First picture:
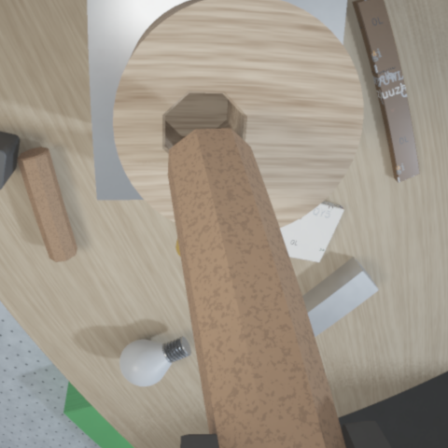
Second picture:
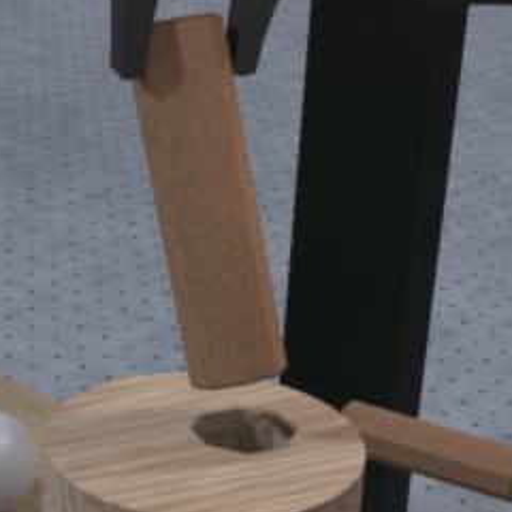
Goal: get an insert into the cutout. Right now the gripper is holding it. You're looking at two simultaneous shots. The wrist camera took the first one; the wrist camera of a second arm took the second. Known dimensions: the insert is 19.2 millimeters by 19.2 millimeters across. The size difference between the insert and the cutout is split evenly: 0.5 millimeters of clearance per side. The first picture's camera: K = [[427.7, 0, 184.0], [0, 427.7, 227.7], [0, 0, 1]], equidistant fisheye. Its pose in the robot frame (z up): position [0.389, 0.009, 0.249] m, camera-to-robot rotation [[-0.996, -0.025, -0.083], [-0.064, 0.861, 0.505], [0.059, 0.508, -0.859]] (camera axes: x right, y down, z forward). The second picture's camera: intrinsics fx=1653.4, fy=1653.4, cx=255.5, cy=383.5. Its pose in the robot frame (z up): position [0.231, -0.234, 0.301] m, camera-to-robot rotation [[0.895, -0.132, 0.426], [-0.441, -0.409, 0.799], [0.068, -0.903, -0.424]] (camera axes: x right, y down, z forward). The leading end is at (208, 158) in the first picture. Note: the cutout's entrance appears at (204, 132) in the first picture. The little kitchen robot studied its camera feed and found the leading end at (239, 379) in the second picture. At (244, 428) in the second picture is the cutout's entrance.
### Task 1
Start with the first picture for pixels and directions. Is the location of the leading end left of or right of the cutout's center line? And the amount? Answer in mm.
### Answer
1.1 mm left

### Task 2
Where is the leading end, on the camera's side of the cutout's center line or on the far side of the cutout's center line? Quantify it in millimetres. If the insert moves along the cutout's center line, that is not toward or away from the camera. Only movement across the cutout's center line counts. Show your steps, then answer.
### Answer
The first picture: leading end at (208, 158), cutout at (204, 132)
The second picture: leading end at (239, 379), cutout at (244, 428)
Let g be the gap along the axis, d the offset away from the first picture's camera, and s the offset to the right in the first picture
s ≈ -1.1 mm
In the first picture it looks 6.2 mm out along the axis: 0.32 g + 0.95 d + 0.02 s = 6.2
In the second picture it looks 10.2 mm out along the axis: 0.89 g + 0.29 d - 0.34 s = 10.2
Solving: g = 10.0 mm, d = 3.2 mm
Answer: 3.2 mm to the far side

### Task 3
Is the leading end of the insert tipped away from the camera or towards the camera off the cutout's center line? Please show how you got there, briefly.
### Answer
Leading end at (208, 158)
50 mm back along its center line: (257, 361)
If it were straight, that would be at (248, 294)
The difference has a component of 82.2 px away from the camera
At about 4.51 px/mm, that's 82.2 / 4.51 = 18.2 mm
Its tail end leans asin(18.2 / 50) = 21° that way, so its leading end points towards the camera
Answer: towards

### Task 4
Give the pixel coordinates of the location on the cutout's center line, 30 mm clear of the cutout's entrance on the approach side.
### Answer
(220, 180)

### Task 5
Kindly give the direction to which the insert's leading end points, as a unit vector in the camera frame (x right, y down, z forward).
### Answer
[-0.14, -0.78, 0.61]

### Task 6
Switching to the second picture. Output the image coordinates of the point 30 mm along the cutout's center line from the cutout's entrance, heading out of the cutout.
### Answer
(253, 296)

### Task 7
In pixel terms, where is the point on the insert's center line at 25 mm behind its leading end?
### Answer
(217, 262)

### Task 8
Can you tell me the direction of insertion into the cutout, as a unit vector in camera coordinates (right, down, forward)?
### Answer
[-0.07, 0.90, 0.42]

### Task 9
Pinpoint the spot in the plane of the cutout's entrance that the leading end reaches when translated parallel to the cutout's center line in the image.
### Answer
(236, 421)

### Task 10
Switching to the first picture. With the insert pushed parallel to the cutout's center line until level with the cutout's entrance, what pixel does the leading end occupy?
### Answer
(204, 144)
